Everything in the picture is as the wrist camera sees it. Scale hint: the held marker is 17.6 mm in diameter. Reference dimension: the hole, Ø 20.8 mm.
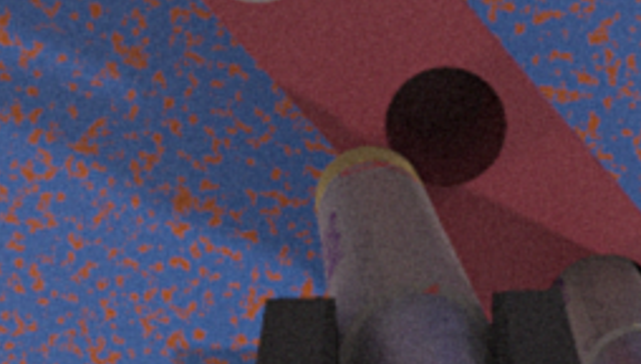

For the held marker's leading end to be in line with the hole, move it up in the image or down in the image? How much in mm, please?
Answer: 10.3 mm up

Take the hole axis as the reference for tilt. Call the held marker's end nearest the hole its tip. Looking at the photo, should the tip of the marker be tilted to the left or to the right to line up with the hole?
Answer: To the right.

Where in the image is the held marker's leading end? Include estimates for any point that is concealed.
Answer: (368, 197)

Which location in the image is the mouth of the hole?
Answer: (445, 127)

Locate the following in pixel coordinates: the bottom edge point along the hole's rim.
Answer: (445, 186)

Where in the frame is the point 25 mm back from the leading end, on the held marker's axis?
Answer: (382, 241)

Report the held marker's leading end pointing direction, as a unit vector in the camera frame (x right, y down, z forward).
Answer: [-0.12, -0.25, 0.96]

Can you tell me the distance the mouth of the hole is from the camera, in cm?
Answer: 20.6 cm

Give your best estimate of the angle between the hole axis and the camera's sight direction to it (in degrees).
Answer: 12

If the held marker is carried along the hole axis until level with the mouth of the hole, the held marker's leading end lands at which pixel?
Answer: (368, 186)

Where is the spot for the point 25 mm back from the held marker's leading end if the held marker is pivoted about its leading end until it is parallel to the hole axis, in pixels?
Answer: (367, 242)

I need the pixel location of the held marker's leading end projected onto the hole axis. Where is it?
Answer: (447, 135)
